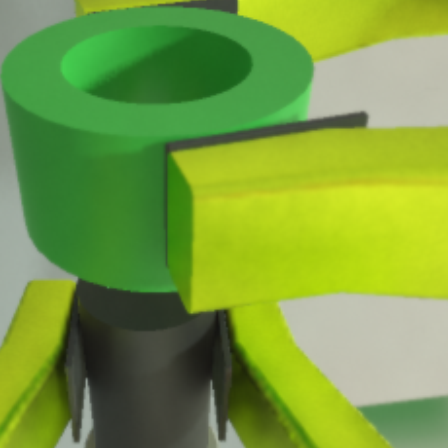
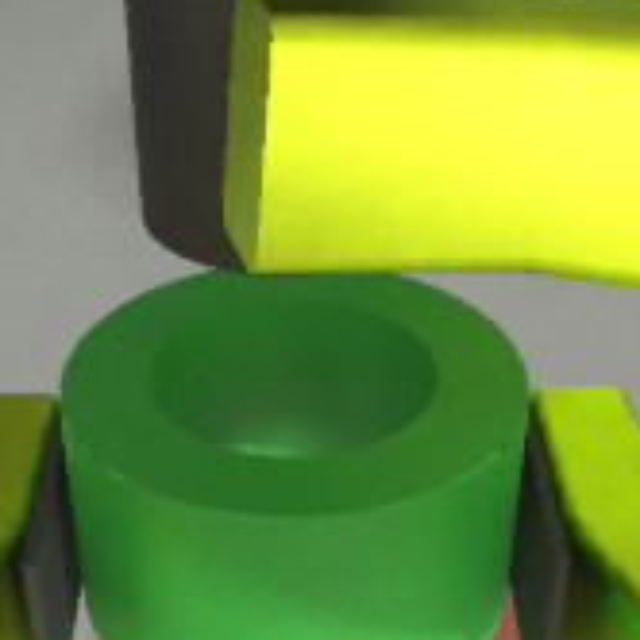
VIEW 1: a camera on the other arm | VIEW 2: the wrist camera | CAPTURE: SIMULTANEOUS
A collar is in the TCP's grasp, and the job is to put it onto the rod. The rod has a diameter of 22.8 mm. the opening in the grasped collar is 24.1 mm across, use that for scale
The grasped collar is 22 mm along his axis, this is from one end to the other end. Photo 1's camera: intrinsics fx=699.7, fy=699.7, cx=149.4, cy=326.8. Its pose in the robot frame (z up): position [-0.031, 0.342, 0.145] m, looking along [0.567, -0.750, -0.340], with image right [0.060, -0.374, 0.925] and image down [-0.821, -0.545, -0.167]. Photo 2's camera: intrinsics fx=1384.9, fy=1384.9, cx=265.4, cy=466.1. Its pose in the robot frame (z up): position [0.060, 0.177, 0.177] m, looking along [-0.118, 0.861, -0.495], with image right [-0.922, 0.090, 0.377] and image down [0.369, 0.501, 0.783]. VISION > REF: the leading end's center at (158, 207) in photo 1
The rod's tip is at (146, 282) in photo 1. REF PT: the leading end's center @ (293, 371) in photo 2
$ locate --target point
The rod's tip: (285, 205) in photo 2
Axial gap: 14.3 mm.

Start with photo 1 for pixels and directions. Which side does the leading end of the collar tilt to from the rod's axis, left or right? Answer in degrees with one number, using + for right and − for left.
-0.1
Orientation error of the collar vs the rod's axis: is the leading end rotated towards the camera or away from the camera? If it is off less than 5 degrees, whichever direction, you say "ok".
ok
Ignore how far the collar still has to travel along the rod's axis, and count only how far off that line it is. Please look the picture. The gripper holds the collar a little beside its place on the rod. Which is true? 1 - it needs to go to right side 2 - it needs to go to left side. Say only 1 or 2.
2
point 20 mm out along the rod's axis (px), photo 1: (143, 173)
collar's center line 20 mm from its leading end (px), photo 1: (156, 75)
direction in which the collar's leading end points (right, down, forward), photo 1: [0.02, 0.73, 0.68]
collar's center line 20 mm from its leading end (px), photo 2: (294, 554)
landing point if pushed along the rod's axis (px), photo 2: (292, 216)
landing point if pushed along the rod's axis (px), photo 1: (159, 282)
